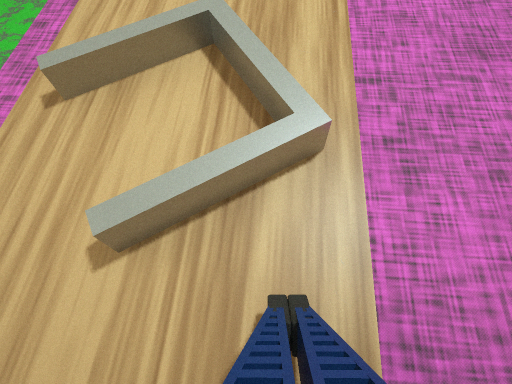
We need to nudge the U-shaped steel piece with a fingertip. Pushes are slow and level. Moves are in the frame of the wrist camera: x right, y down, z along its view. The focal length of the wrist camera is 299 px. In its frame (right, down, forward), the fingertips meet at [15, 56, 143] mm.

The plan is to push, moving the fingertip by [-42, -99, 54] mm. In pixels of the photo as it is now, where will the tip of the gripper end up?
[214, 126]

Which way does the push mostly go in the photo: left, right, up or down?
up

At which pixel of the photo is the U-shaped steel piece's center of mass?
[201, 91]

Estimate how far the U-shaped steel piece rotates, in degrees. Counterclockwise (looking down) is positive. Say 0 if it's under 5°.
0
